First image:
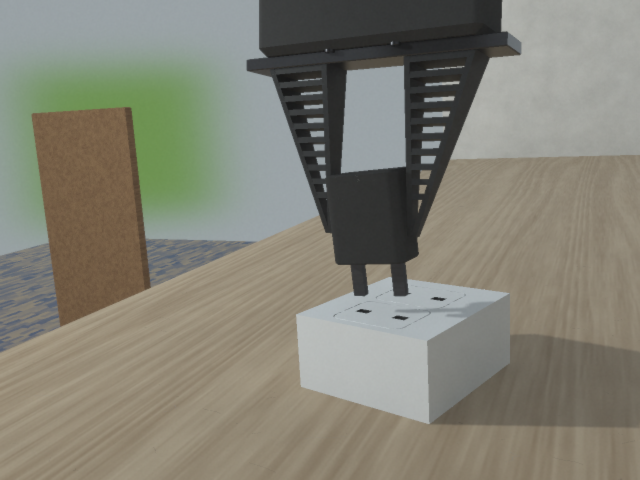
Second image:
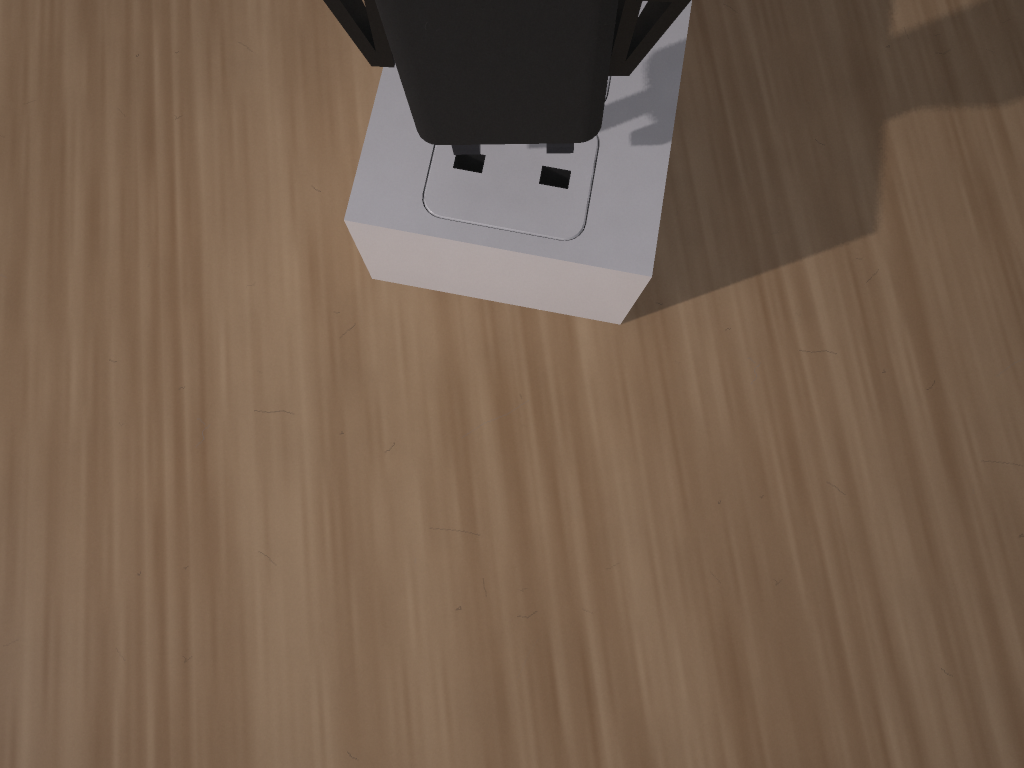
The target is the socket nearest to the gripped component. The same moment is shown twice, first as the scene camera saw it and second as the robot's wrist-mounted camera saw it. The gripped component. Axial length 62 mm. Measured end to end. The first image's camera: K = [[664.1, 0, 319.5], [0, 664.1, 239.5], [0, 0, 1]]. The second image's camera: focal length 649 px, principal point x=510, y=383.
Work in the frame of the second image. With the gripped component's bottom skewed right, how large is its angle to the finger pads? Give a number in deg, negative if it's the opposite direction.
5

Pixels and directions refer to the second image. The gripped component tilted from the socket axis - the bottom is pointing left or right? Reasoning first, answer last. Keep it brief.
Bottom at x=513, y=147
30 mm back along its center line: x=505, y=57
If it were straight, that would be at x=519, y=59
The difference has a component of 13.7 px left
At about 5.2 px/mm, that's 13.7 / 5.2 = 2.6 mm
Its tail end leans asin(2.6 / 30) = 5° that way, so its bottom points right
Final answer: Right

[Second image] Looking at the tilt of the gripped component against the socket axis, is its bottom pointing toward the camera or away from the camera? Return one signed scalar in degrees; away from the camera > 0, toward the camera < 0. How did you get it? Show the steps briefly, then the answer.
If it were straight, the gripped component would be seen about 32° from end-on
It's seen about 33° from end-on
Its tail end leans 33 - 32 = 1° away from the camera, so its bottom points toward the camera
Final answer: -1

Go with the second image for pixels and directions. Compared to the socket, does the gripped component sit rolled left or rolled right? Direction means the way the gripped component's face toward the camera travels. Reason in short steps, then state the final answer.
Across its bottom, its midline runs from x=454, y=148 to x=573, y=146
Matched to the socket, that would run from x=455, y=140 to x=572, y=155
So it's rolled about 9° right
Final answer: Right
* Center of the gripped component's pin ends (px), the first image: x=381, y=295
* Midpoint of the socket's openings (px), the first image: x=381, y=314
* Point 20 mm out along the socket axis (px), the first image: x=380, y=275
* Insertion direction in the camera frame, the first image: [0.06, 0.98, 0.19]
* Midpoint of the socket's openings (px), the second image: x=512, y=169
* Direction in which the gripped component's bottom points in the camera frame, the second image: [0.05, 0.23, 0.97]
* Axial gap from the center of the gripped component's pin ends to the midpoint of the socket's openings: 9.7 mm
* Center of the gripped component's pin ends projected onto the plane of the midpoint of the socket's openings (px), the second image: x=512, y=169
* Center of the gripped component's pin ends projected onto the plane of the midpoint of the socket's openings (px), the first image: x=381, y=314
